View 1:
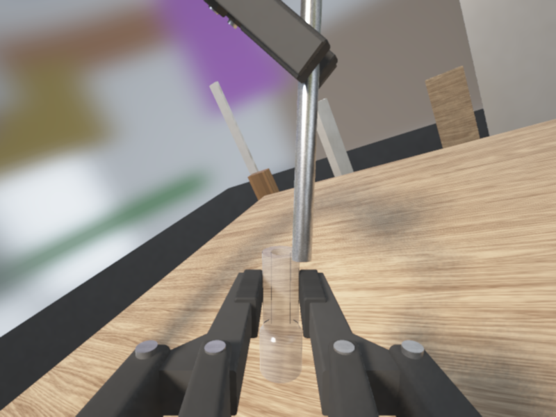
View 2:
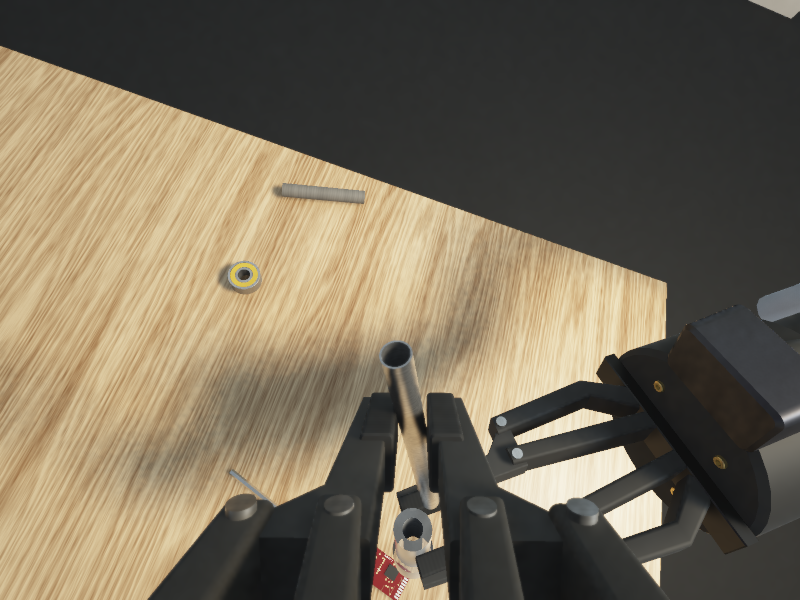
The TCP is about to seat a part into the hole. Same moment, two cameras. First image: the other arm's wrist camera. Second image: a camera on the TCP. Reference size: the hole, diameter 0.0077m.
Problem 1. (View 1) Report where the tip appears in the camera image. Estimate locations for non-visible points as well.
(301, 259)

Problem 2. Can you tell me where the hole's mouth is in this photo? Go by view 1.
(280, 251)

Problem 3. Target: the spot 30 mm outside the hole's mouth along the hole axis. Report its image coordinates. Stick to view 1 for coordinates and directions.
(280, 173)

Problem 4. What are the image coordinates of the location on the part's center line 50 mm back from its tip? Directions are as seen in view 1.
(307, 114)

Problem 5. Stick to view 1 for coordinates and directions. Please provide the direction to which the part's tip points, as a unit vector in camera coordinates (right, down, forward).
[-0.03, 1.00, 0.09]

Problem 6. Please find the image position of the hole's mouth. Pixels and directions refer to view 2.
(412, 529)

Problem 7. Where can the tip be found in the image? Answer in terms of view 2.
(430, 499)

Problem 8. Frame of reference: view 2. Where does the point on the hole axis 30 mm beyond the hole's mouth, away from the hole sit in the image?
(412, 505)

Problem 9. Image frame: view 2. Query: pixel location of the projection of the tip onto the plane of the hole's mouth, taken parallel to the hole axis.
(430, 500)

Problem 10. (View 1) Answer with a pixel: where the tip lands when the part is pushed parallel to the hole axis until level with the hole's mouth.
(301, 260)

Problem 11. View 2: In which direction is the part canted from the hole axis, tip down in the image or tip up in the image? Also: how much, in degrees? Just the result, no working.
0.0°

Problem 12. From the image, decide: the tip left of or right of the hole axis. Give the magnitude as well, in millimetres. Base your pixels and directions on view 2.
Right, 6.9 mm

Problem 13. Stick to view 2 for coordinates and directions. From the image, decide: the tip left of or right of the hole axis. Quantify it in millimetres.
Right, 6.9 mm

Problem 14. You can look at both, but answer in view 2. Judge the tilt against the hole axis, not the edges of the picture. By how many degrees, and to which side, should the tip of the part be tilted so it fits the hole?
5.7° to the left

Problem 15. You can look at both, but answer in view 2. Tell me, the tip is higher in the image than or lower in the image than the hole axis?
Higher

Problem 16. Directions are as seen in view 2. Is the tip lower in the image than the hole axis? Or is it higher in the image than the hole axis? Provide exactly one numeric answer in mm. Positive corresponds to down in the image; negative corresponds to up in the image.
-10.0
